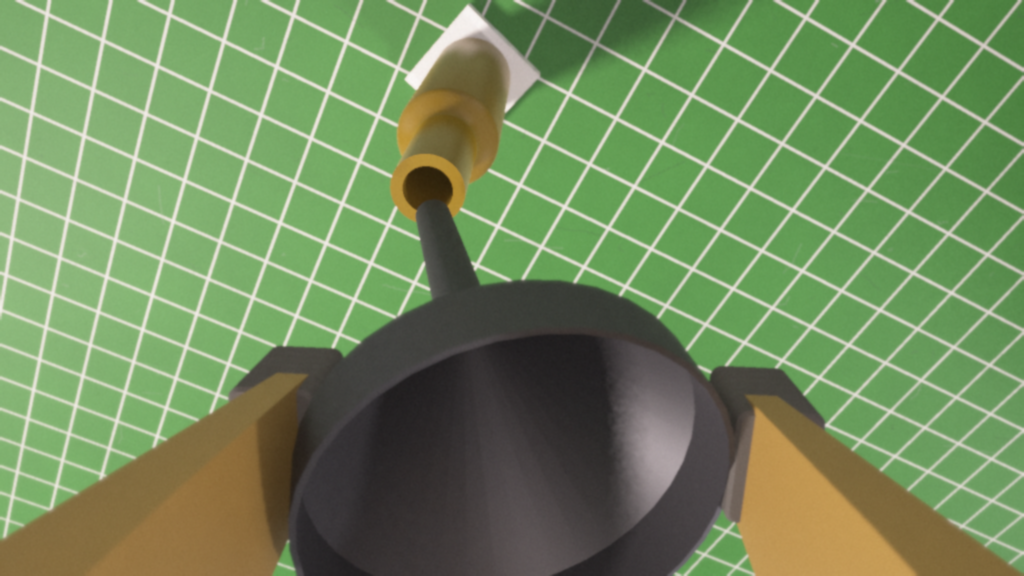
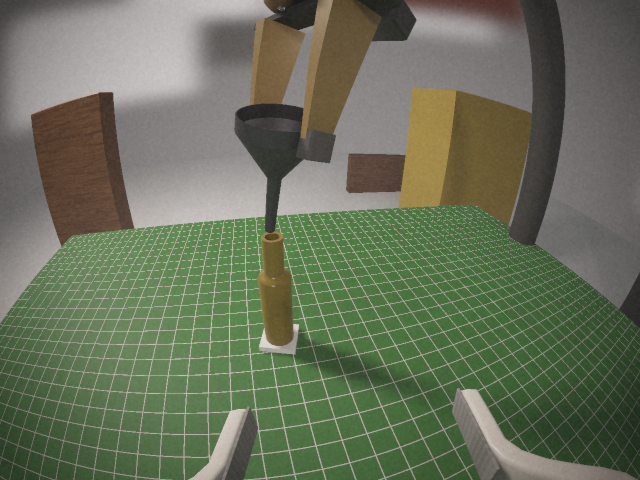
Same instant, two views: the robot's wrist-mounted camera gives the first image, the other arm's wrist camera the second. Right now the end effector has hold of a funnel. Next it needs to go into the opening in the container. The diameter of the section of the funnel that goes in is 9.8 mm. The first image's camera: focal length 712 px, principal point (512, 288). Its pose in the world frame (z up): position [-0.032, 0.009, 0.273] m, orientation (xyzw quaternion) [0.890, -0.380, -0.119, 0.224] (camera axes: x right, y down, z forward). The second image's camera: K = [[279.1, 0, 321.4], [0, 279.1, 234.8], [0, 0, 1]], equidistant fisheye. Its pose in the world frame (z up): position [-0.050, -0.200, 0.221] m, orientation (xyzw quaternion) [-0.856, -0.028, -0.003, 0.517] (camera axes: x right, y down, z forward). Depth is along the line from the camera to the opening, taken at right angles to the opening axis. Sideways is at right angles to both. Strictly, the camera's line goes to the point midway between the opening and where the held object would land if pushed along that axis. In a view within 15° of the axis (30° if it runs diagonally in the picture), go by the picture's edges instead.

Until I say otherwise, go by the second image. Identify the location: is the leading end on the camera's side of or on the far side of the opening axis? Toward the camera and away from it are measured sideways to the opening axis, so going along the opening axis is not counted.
Camera's side
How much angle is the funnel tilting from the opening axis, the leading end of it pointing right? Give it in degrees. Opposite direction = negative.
-6
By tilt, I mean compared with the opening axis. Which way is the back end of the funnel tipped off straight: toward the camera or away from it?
The back end is tipped toward the camera.
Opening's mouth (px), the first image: (427, 190)
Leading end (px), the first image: (433, 215)
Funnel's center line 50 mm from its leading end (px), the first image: (471, 341)
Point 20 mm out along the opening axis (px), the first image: (413, 225)
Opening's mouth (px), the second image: (272, 236)
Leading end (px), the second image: (269, 229)
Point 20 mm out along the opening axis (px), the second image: (270, 213)
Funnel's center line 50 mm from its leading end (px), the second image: (275, 170)
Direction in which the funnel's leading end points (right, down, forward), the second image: [-0.18, 0.75, 0.64]
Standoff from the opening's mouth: 8.0 mm
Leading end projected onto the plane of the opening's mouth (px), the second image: (270, 238)
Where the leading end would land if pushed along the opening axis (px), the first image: (437, 202)
